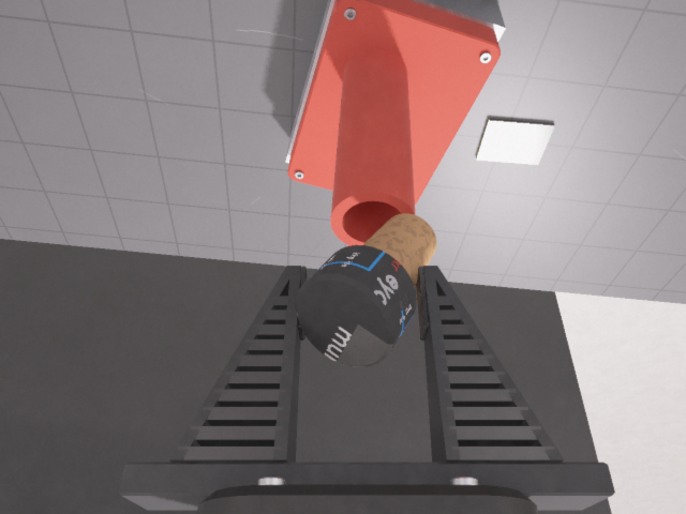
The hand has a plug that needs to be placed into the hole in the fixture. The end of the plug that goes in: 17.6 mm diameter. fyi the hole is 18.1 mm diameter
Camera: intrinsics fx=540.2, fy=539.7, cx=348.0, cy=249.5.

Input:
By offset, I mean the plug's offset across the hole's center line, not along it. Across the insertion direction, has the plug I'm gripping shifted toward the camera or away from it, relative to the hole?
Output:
It has shifted away from the camera.
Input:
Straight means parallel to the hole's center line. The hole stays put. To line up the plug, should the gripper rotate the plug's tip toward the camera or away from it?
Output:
Rotate the tip 21° toward the camera.
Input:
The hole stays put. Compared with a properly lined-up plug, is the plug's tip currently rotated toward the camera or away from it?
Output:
The tip is rotated 21° away from the camera.
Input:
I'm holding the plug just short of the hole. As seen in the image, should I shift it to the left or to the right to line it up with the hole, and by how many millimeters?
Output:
To the left, 10.4 mm
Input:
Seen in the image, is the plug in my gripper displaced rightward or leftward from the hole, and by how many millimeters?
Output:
Rightward, 10.4 mm
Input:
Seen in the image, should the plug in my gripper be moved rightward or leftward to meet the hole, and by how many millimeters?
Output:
Leftward, 10.4 mm
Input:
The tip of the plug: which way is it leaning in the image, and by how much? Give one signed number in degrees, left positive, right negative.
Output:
-22°
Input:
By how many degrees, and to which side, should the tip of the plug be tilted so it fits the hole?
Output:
22° to the left
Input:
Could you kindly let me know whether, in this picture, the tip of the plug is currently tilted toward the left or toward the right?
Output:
The tip is tilted toward the right.
